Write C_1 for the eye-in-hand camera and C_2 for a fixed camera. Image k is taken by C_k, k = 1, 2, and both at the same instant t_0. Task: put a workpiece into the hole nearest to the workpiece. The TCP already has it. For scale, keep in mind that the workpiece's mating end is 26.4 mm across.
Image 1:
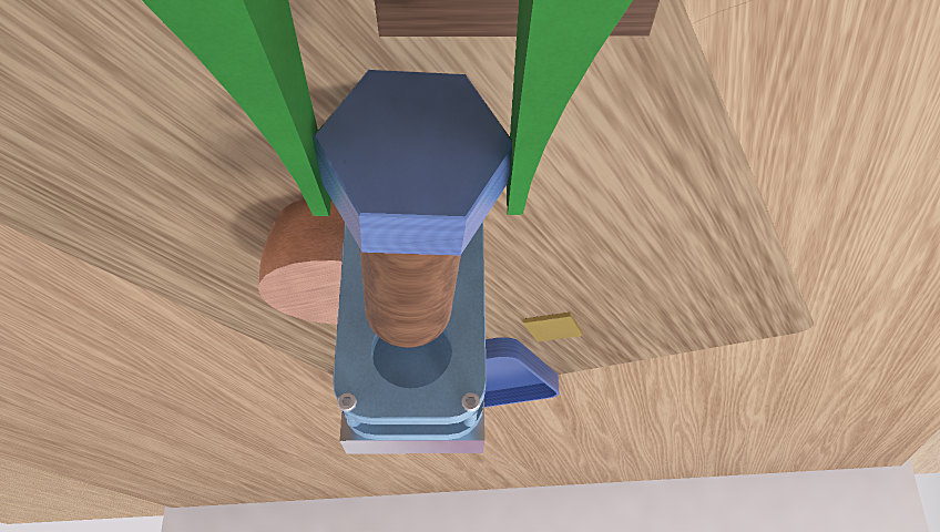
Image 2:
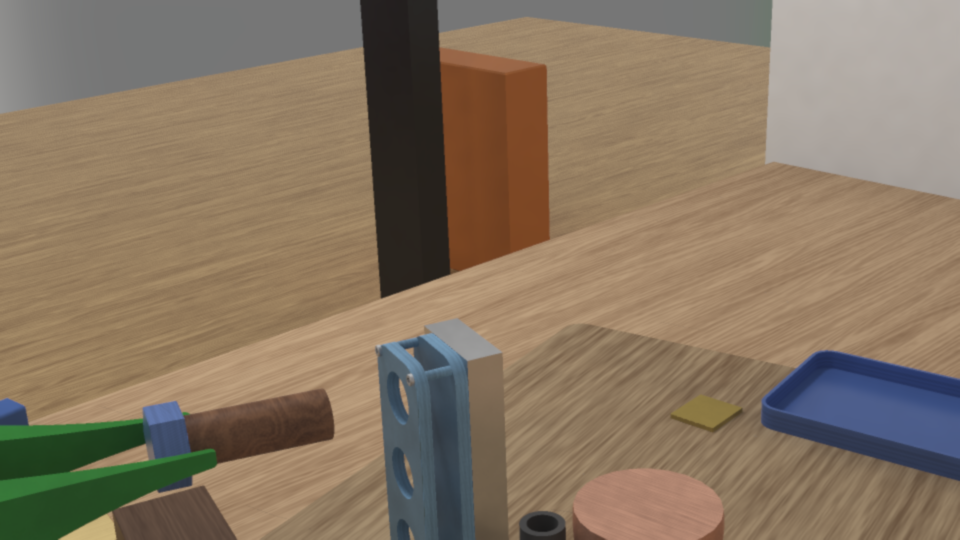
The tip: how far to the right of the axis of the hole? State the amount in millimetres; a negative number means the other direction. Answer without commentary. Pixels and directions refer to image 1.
+0.6
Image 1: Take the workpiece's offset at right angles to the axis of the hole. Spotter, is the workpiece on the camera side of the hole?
Yes
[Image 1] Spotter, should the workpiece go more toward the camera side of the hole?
No
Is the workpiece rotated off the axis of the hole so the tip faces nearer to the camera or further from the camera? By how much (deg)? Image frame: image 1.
Further, 1.2°
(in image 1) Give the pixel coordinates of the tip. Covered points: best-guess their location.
[408, 306]
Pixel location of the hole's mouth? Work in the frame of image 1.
[411, 349]
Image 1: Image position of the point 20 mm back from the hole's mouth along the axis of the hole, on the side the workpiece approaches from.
[409, 327]
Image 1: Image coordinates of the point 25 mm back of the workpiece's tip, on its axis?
[409, 271]
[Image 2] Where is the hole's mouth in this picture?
[397, 398]
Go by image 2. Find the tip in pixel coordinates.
[326, 413]
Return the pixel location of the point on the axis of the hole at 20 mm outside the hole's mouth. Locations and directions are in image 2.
[361, 407]
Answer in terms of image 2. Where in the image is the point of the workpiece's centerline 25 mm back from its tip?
[278, 423]
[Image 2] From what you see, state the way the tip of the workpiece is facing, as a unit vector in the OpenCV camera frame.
[0.92, -0.16, 0.36]
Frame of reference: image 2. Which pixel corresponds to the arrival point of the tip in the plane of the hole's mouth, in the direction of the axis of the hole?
[397, 396]
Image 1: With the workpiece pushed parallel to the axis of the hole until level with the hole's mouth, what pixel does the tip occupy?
[413, 351]
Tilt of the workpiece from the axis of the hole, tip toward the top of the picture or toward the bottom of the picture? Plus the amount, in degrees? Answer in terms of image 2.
Down, 2.4°
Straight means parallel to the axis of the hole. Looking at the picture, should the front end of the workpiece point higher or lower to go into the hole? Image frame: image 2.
higher
